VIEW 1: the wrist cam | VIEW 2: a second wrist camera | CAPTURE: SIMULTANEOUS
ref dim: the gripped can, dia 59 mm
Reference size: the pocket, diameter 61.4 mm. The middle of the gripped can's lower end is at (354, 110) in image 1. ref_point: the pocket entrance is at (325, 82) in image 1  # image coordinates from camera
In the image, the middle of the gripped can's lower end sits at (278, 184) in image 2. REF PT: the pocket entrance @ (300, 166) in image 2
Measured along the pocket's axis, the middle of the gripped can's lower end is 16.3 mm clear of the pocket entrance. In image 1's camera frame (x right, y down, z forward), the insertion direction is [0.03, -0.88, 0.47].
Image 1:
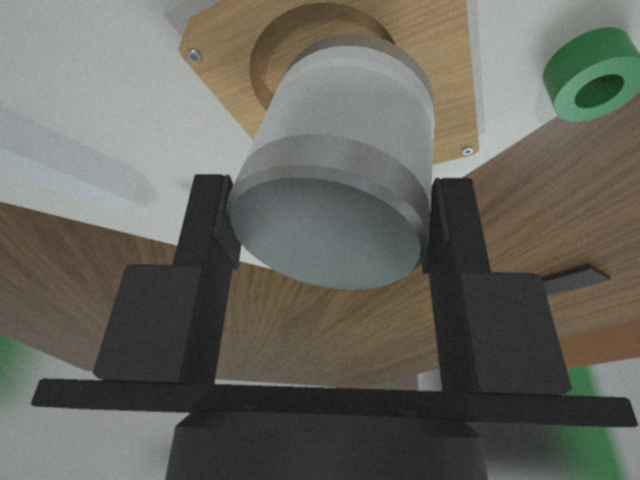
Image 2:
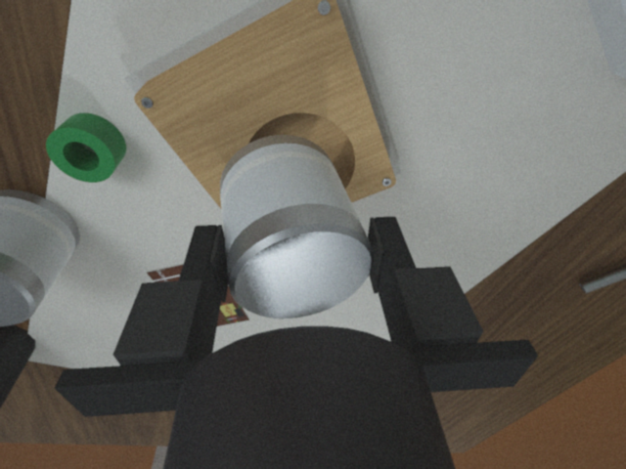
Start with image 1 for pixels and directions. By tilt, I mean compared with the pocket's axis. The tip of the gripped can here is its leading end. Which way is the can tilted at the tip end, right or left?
Right

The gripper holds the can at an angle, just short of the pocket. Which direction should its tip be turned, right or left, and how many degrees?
Left, 10 degrees

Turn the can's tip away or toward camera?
toward

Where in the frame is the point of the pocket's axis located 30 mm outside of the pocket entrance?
(323, 136)

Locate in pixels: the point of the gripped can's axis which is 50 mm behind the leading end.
(330, 210)

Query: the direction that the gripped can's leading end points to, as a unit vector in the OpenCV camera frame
[0.20, -0.82, 0.54]

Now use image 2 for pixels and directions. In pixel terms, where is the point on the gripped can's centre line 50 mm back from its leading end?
(298, 256)

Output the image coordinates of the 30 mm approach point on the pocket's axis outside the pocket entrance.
(302, 198)

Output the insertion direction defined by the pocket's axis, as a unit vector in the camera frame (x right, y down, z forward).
[-0.07, -0.66, 0.75]

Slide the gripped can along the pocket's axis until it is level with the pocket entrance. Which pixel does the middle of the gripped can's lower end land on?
(278, 167)

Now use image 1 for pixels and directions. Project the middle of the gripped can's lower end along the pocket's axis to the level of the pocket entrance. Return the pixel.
(354, 82)

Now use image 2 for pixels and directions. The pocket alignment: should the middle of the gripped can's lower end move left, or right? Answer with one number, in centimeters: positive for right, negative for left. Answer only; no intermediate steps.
1.2
